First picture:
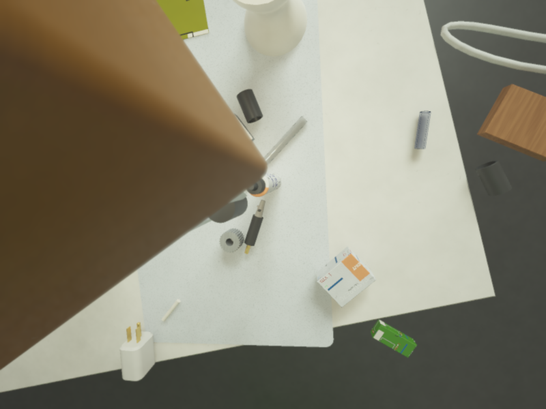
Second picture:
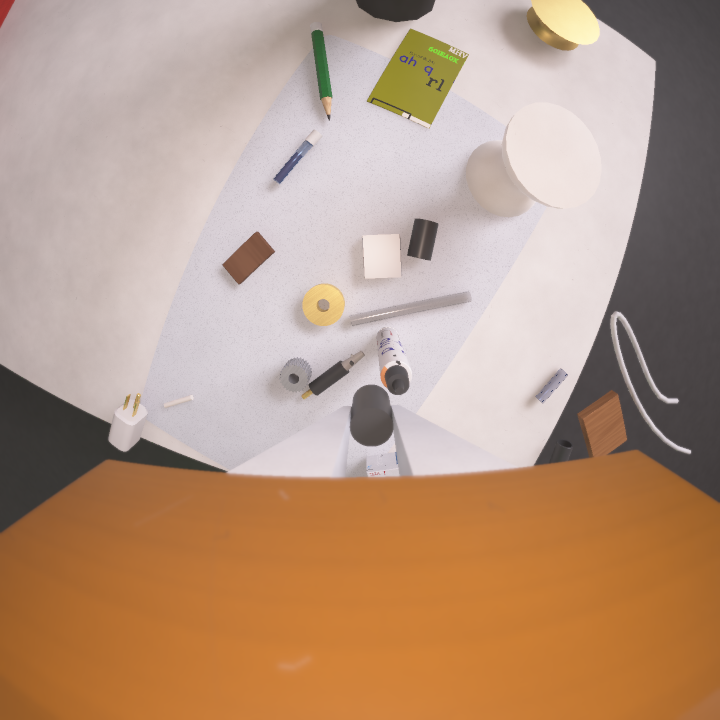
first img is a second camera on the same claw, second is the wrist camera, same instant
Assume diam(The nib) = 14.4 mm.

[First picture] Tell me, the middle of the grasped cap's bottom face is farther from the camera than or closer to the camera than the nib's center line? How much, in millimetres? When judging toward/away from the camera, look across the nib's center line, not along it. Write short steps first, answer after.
The first picture: leading end at [234, 203], nib at [251, 186]
The second picture: leading end at [371, 401], nib at [399, 391]
Let g be the gap along the axis, d the offset away from the first picture's camera, and s the offset downward in the first picture
s ≈ 7.8 mm
In the first picture it looks 14.3 mm out along the axis: 0.23 g + 0.97 d - 0.08 s = 14.3
In the second picture it looks 2.2 mm out along the axis: 0.4 g - 0.46 d + 0.8 s = 2.2
Solving: g = 6.0 mm, d = 14.0 mm
Answer: farther, 14.0 mm
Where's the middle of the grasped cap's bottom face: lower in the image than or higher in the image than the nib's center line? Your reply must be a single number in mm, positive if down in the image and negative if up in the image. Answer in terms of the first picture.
7.8
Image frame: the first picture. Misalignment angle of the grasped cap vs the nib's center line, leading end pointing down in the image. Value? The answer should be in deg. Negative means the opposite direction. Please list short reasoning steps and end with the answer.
Leading end at [234, 203]
20 mm back along its center line: [225, 205]
If it were straight, that would be at [226, 206]
The difference has a component of 1.0 px up in the image
At about 1.51 px/mm, that's 1.0 / 1.51 = 0.7 mm
Its back end leans asin(0.7 / 20) = 2° that way, so its leading end points down in the image
Answer: 2
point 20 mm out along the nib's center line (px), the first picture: [244, 188]
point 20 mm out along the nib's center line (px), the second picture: [403, 406]
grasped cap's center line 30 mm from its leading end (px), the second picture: [371, 426]
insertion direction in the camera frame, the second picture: [0.02, -0.30, 0.95]
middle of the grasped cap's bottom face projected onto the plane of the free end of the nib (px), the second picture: [371, 397]
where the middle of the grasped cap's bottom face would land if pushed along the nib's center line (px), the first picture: [237, 202]
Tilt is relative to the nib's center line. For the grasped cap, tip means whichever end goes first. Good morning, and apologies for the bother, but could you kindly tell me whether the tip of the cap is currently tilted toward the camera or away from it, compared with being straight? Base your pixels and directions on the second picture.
Away
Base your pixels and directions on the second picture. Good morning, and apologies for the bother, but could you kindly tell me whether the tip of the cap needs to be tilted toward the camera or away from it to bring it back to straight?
Toward
